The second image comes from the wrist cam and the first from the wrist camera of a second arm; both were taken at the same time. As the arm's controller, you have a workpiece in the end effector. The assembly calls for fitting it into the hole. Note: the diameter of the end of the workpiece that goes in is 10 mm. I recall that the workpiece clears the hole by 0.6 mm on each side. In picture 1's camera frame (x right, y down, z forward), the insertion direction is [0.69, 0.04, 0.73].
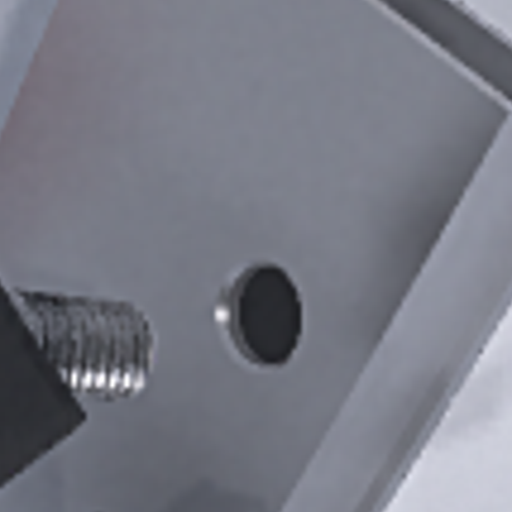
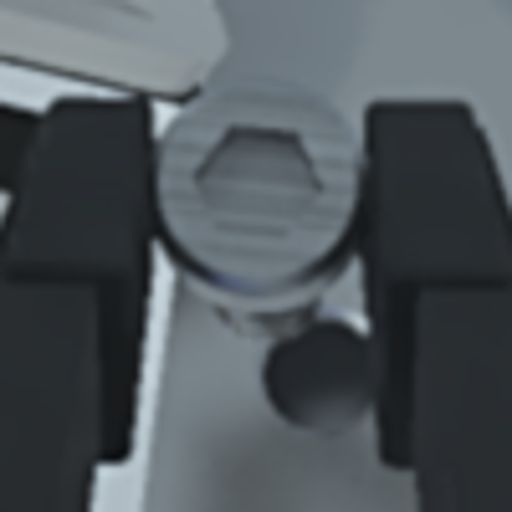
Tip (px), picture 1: [124, 351]
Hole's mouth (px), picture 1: [258, 315]
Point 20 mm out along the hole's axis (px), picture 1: [121, 325]
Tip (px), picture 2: [268, 286]
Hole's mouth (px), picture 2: [320, 370]
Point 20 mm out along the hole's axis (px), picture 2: [302, 304]
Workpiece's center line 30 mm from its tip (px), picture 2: [258, 192]
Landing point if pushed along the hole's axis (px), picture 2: [290, 357]
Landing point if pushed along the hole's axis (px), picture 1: [270, 338]
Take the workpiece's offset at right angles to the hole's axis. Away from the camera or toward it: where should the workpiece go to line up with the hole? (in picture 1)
Away from it
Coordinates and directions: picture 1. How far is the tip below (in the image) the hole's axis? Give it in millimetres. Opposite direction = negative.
2.6
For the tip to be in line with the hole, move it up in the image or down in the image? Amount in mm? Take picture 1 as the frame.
Up, 2.6 mm
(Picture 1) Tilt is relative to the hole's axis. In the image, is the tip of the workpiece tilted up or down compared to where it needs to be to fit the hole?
down
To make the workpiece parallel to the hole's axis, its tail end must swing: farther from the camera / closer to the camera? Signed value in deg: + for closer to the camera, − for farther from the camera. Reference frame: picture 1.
0
